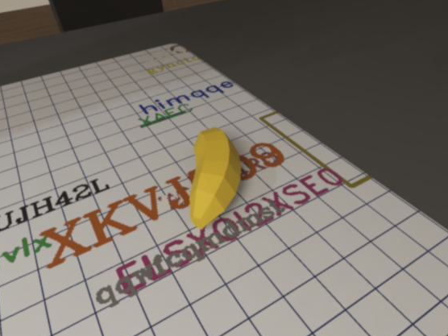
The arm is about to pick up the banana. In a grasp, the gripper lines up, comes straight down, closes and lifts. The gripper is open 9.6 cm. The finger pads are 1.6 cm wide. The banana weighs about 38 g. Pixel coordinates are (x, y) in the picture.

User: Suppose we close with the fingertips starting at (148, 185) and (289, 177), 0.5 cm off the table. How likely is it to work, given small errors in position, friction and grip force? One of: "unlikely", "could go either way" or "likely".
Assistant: likely
